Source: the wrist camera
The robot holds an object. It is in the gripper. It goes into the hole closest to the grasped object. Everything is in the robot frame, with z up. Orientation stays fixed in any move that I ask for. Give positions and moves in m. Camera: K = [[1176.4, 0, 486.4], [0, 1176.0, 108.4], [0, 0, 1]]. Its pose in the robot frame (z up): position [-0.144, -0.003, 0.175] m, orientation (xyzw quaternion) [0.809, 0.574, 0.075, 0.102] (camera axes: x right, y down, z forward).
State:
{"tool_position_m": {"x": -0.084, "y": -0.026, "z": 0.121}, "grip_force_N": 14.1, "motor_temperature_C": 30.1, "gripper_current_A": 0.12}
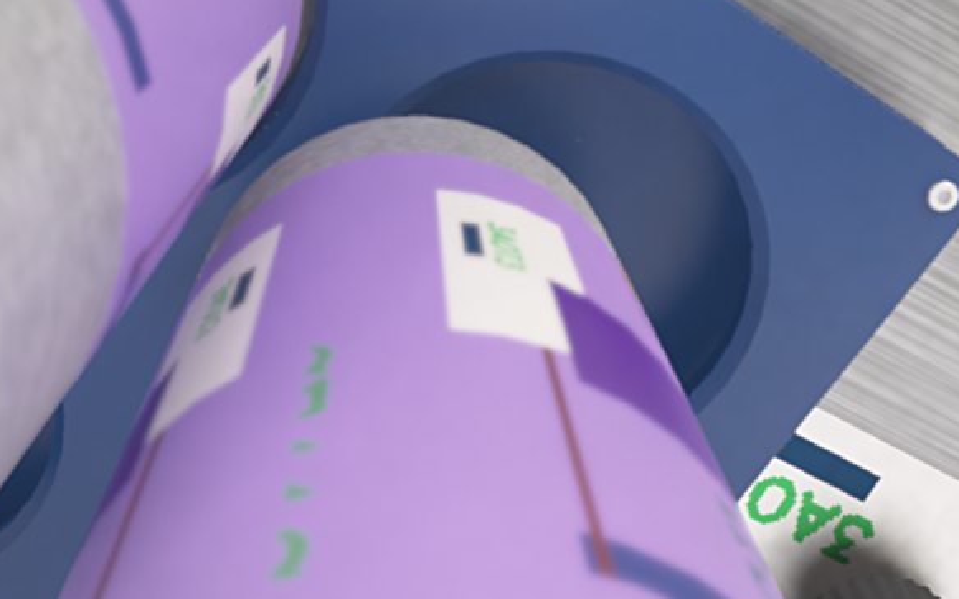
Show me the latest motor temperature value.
30.1 C

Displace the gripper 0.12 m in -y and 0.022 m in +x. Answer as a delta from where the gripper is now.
{"x": 0.022, "y": -0.120, "z": 0.000}
